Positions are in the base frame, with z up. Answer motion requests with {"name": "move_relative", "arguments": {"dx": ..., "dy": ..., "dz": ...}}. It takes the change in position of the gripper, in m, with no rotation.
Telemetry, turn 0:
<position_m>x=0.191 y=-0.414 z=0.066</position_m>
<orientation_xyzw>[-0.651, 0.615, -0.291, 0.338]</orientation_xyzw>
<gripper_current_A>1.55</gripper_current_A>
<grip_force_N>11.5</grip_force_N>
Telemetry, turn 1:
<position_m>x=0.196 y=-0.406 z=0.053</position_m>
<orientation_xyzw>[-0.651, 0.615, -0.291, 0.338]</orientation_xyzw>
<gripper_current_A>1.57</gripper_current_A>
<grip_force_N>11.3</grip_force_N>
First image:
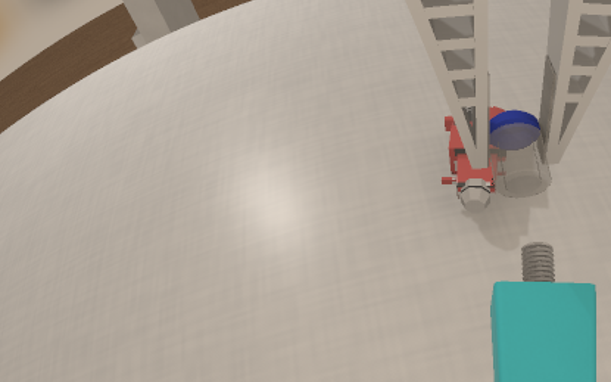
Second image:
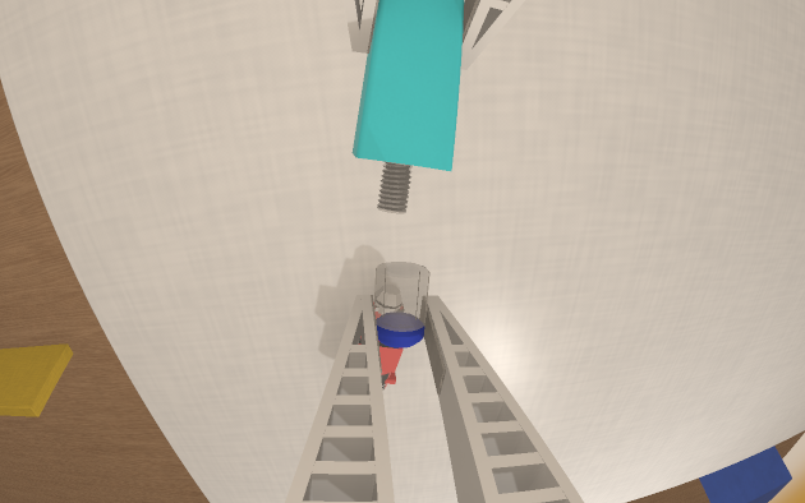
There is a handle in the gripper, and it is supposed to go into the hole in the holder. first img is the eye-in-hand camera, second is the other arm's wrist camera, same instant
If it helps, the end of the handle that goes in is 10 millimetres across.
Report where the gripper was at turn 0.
x=0.191 y=-0.414 z=0.066
